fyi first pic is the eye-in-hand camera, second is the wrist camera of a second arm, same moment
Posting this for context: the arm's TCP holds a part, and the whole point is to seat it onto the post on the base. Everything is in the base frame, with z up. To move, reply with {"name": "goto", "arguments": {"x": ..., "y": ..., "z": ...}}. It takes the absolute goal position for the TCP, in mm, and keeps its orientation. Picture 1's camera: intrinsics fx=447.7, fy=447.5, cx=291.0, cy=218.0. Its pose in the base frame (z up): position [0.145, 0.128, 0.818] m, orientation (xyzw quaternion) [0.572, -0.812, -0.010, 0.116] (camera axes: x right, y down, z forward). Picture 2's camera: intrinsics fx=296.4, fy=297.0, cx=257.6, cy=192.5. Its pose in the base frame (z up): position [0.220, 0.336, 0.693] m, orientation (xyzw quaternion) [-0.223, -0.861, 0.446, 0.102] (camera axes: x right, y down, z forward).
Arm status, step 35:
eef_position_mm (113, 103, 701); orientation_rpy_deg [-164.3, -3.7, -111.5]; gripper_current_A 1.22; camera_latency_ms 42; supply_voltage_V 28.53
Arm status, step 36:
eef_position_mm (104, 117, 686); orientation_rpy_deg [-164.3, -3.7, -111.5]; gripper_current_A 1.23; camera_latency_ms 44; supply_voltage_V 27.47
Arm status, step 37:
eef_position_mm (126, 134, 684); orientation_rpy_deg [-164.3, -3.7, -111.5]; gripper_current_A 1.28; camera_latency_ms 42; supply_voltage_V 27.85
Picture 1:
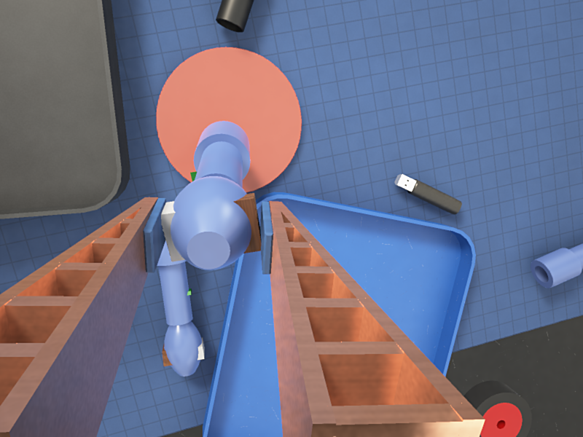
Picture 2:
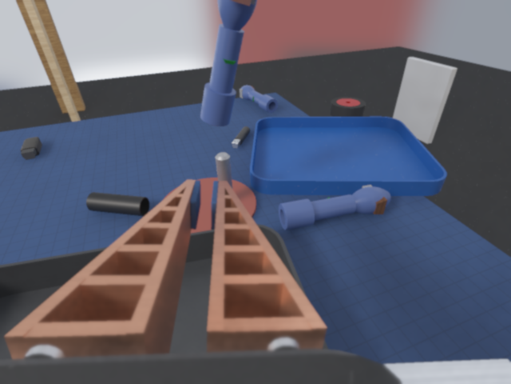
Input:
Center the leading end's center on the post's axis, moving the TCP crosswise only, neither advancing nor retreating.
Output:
{"name": "goto", "arguments": {"x": 121, "y": 129, "z": 684}}
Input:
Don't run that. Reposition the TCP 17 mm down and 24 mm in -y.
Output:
{"name": "goto", "arguments": {"x": 126, "y": 110, "z": 667}}
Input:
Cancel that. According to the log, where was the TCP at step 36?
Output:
(104, 117, 686)
